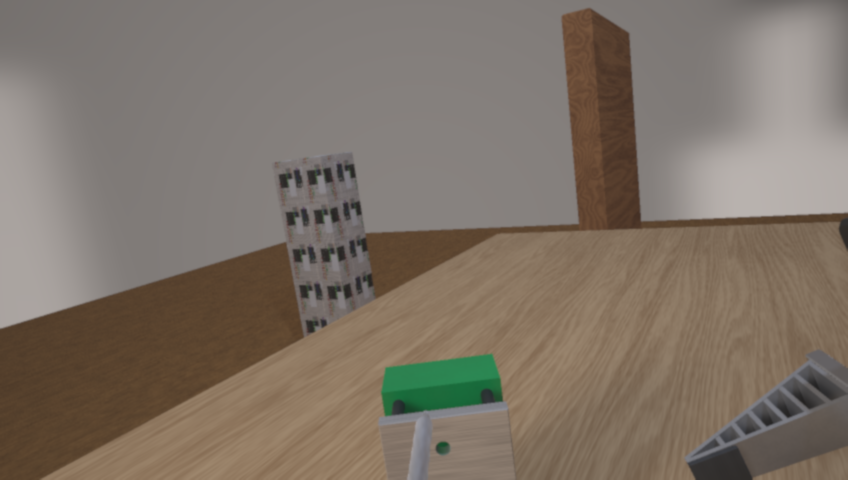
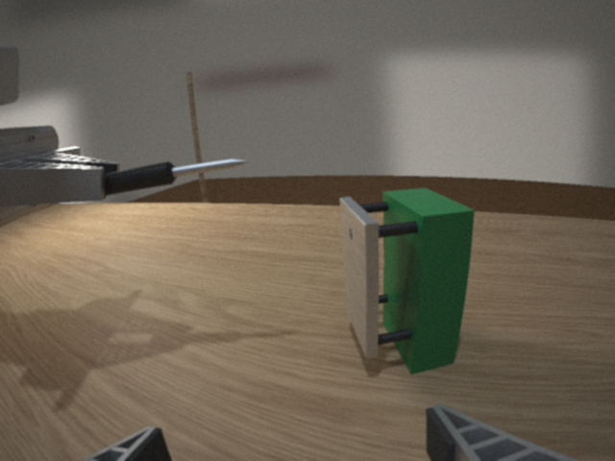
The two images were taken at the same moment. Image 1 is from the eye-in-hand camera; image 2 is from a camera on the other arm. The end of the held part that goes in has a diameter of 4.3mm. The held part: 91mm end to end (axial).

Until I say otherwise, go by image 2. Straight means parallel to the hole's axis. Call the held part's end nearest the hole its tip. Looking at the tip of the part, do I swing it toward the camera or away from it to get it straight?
Away
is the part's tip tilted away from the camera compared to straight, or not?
no
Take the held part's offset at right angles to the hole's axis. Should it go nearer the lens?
No
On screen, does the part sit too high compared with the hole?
Yes
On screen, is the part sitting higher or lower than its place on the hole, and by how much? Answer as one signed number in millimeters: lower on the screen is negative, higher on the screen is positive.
+36.3 mm
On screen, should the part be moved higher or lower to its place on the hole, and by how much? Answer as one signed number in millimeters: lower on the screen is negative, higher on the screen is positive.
-36.3 mm
